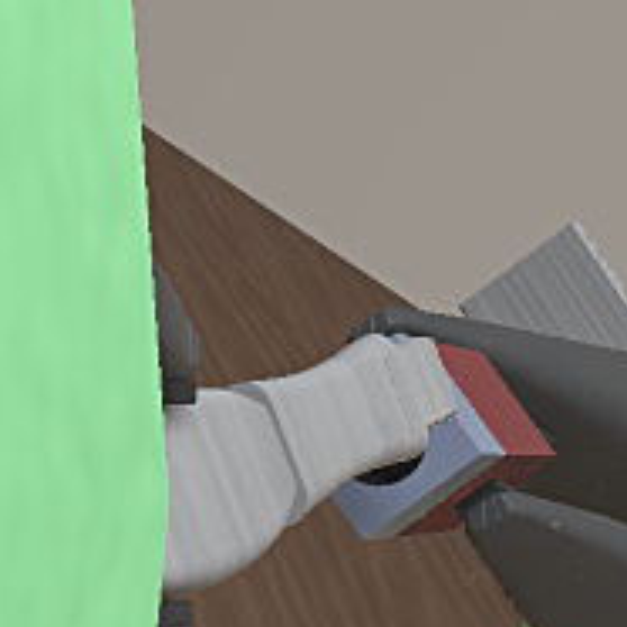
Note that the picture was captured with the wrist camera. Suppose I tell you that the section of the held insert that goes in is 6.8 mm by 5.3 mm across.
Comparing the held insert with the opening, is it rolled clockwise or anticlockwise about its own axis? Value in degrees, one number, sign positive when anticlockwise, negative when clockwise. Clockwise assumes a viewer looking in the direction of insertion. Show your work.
Across its tip, its midline runs from (407, 339) to (439, 424)
Matched to the opening, that would run from (395, 345) to (450, 417)
So it's rolled about 17° clockwise
Final answer: -17
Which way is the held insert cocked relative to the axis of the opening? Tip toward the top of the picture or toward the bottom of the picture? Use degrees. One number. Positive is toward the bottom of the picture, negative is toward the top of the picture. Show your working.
Tip at (423, 381)
30 mm back along its center line: (284, 444)
If it were straight, that would be at (314, 366)
The difference has a component of 78.7 px toward the bottom of the picture
At about 15.75 px/mm, that's 78.7 / 15.75 = 5.0 mm
Its rear end leans asin(5.0 / 30) = 10° that way, so its tip points toward the top of the picture
Final answer: -10
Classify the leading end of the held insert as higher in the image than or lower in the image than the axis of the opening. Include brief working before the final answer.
Tip at (423, 381), opening at (379, 437)
Gap along the axis ≈ 9.5 mm
Pushed straight in, it lands at (451, 385)
Its miss has a component of 51.4 px toward the top of the picture
Scale that way ≈ 12.74 px/mm
Offset = 51.4 / 12.74 = 4.0 mm
Final answer: Higher
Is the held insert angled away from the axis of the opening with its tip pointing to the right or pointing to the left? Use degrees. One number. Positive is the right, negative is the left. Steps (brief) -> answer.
Tip at (423, 381)
30 mm back along its center line: (284, 444)
If it were straight, that would be at (314, 366)
The difference has a component of 32.6 px to the left
At about 15.55 px/mm, that's 32.6 / 15.55 = 2.1 mm
Its rear end leans asin(2.1 / 30) = 4° that way, so its tip points to the right
Final answer: 4
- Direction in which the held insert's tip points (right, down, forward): [0.12, -0.19, 0.98]
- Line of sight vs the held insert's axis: 19°
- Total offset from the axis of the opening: 7.0 mm
